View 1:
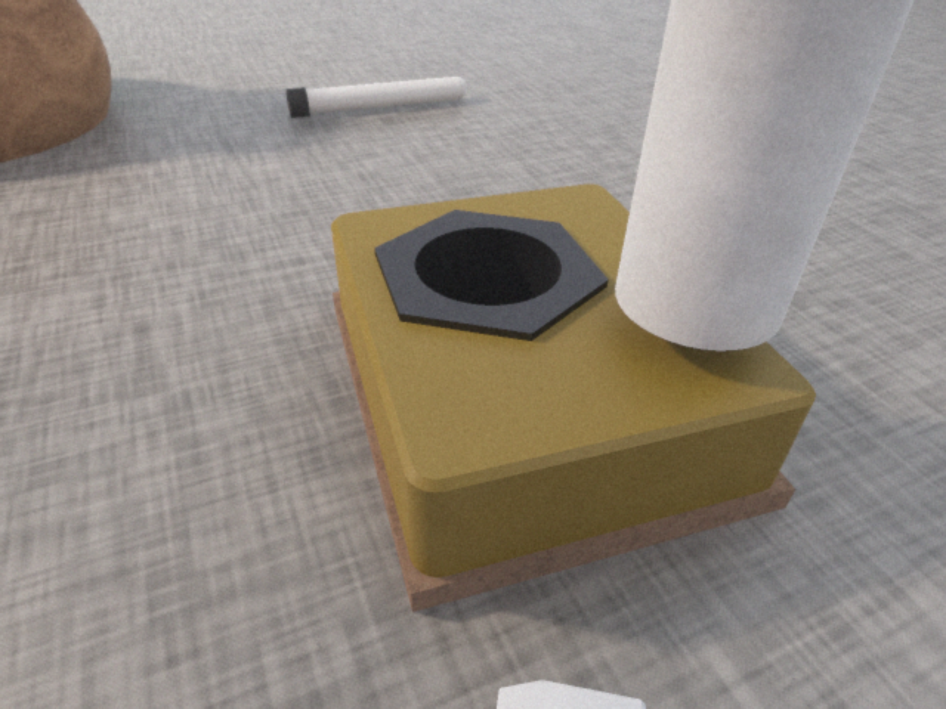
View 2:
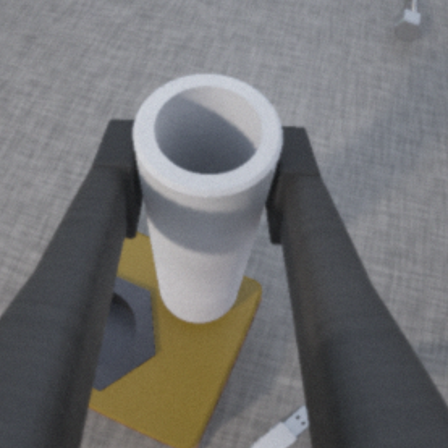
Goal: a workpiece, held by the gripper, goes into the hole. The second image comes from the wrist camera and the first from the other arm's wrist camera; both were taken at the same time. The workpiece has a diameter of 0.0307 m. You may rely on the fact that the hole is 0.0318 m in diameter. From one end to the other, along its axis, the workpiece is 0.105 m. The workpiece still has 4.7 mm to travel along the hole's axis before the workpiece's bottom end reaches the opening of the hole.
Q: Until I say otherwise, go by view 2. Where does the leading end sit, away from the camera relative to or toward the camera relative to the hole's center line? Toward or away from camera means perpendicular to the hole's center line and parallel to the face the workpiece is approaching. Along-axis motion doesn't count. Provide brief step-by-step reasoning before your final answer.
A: View 2: leading end at (199, 284), hole at (95, 326)
View 1: leading end at (696, 299), hole at (488, 263)
Let g be the gap along the axis, d the offset away from view 2's camera, and s the offset to the right in view 2
s ≈ 43.5 mm
In view 2 it looks -12.0 mm out along the axis: 0.28 g + 0.88 d - 0.37 s = -12.0
In view 1 it looks -5.2 mm out along the axis: 0.85 g + 0.46 d - 0.25 s = -5.2
Solving: g = 5.0 mm, d = 3.1 mm
Answer: away
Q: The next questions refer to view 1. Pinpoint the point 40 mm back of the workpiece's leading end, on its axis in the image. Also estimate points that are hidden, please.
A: (761, 80)
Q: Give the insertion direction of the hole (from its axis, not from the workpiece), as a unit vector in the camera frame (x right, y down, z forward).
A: [-0.02, 0.77, 0.64]
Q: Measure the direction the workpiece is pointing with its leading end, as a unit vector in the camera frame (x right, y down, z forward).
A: [-0.02, 0.77, 0.64]
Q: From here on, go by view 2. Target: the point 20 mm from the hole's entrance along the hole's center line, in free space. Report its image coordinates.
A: (86, 314)
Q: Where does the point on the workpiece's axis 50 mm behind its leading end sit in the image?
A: (202, 235)
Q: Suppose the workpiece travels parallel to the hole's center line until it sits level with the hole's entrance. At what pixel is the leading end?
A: (198, 288)
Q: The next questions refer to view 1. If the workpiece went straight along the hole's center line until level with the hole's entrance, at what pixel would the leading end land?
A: (691, 319)
